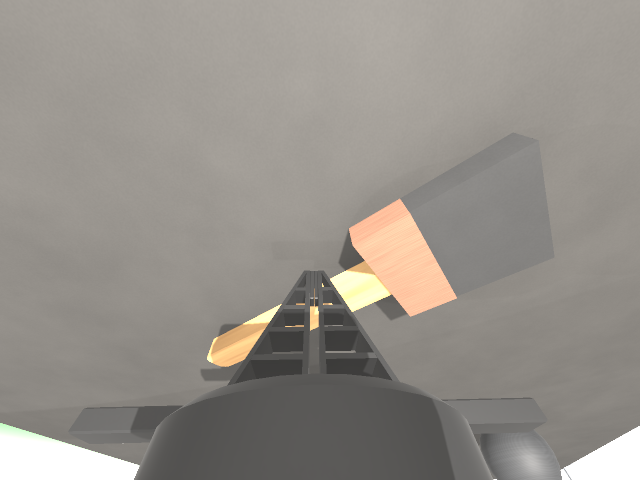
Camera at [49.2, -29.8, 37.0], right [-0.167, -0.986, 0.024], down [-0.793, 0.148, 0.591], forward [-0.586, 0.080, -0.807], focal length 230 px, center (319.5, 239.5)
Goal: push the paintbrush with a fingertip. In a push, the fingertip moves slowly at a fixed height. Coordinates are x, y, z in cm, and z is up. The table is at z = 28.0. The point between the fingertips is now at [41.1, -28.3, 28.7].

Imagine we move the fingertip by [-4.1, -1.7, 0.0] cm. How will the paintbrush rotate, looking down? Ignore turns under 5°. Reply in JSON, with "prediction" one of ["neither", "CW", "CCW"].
{"prediction": "CCW"}

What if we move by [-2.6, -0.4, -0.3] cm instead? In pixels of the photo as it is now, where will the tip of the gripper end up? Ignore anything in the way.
[328, 301]

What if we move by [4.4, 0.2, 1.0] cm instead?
[286, 208]

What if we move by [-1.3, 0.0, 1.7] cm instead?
[318, 319]

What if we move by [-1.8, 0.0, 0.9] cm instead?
[320, 311]

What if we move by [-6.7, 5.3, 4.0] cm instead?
[241, 424]
